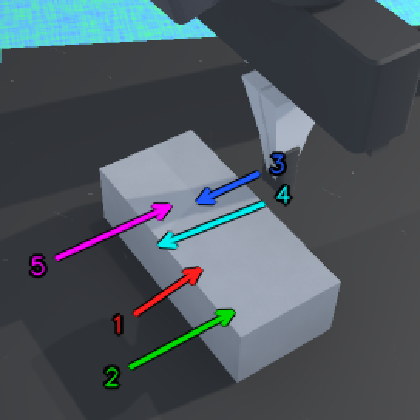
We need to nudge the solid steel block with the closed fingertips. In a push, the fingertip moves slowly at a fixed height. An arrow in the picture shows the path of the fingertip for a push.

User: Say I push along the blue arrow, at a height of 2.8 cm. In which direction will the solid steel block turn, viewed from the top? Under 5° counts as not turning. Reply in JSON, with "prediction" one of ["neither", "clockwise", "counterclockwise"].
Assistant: {"prediction": "counterclockwise"}

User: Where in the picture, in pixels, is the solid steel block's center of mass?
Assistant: [212, 246]

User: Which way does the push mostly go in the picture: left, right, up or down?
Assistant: left
